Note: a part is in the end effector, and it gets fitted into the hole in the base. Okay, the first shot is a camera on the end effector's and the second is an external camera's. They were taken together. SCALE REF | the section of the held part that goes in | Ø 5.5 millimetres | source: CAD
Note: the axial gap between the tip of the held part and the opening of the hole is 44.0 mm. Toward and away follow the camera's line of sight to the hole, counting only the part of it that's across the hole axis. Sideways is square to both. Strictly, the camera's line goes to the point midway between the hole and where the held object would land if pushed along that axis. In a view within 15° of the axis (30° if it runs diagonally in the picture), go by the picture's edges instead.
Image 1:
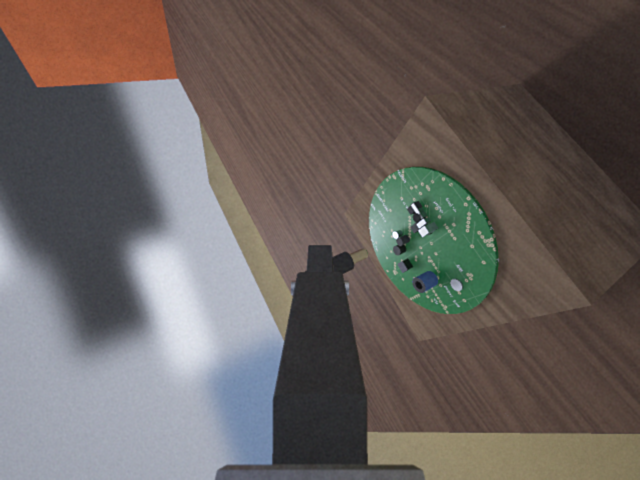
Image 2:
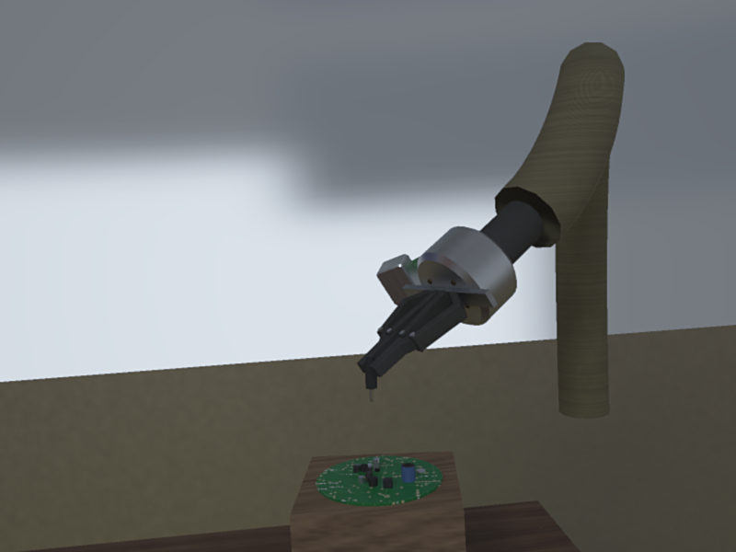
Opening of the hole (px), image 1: x=418, y=285
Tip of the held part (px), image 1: x=365, y=252
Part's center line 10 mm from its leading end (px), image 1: x=349, y=259
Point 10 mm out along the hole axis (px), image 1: x=407, y=291
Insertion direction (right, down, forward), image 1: [0.85, -0.31, 0.43]
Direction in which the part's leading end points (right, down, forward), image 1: [0.85, -0.34, 0.41]
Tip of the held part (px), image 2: x=372, y=400
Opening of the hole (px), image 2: x=407, y=465
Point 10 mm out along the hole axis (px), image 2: x=407, y=452
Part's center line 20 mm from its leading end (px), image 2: x=371, y=377
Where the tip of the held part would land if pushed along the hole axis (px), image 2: x=375, y=452
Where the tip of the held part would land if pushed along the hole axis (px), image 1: x=424, y=227
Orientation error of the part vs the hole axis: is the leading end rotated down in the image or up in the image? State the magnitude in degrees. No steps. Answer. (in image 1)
1° up
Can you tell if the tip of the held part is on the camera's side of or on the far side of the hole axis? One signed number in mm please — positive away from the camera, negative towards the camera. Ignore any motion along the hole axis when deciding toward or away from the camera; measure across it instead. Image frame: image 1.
-29
